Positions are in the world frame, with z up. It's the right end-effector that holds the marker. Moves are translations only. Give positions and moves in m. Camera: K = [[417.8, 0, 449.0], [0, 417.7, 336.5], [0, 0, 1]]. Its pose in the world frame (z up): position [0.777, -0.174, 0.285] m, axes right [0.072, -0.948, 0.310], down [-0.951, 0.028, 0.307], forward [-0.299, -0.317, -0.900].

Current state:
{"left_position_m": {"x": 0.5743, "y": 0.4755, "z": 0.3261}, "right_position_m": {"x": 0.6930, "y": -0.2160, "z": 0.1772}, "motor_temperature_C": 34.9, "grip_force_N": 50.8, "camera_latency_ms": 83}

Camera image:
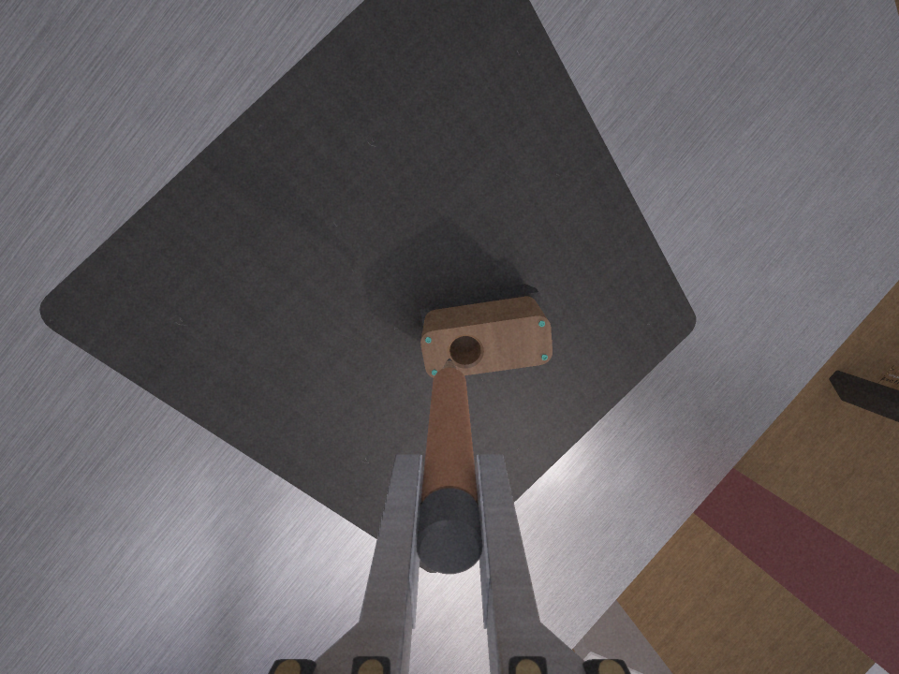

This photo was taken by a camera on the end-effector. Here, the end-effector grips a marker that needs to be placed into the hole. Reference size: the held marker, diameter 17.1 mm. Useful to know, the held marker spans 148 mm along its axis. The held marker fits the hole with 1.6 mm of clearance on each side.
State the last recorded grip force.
50.8 N
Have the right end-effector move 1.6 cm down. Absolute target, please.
{"x": 0.6930, "y": -0.2160, "z": 0.1612}
